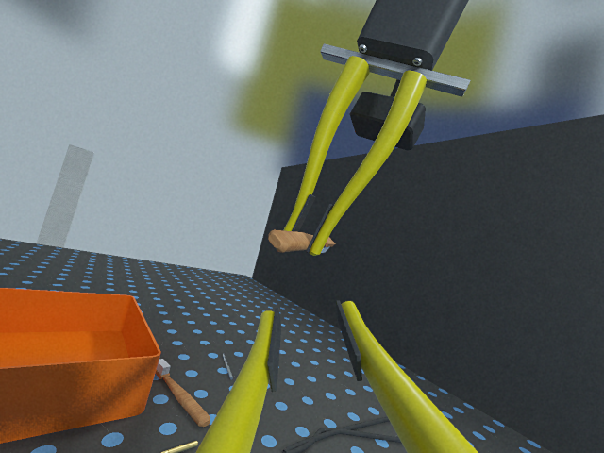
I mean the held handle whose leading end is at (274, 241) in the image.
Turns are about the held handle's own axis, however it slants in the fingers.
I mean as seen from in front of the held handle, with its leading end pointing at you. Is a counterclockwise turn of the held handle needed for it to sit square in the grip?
yes

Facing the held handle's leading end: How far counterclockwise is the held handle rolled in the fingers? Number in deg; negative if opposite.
-18.3

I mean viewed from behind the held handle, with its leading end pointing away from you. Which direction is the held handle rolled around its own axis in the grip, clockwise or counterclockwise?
counterclockwise

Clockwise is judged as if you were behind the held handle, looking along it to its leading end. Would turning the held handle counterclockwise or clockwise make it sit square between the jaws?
clockwise
